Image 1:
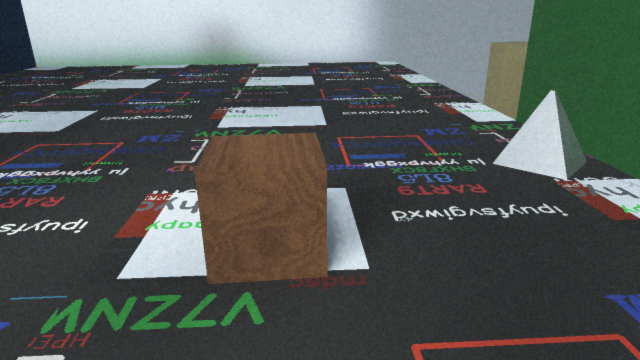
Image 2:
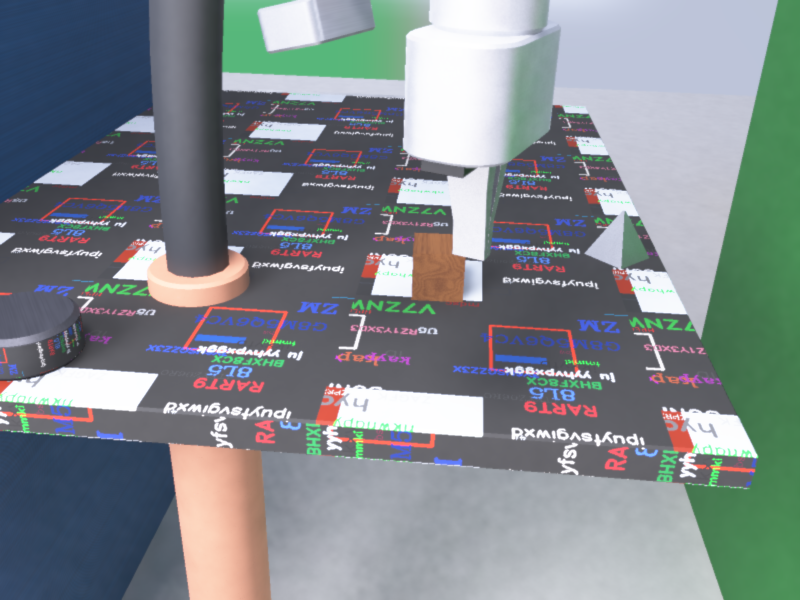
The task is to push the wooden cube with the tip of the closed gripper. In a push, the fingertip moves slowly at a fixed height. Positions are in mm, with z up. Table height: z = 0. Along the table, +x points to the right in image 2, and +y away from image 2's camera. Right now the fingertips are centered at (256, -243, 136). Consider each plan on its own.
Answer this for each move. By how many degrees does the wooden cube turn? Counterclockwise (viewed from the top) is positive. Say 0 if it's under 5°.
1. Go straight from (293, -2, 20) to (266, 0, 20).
24
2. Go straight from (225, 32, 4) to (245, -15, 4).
41
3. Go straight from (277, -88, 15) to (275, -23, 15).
39
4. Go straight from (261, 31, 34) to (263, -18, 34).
-34
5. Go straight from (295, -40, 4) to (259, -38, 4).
-32
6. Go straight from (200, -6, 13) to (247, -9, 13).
-25
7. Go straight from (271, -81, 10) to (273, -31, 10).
30
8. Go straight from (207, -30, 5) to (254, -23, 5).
19
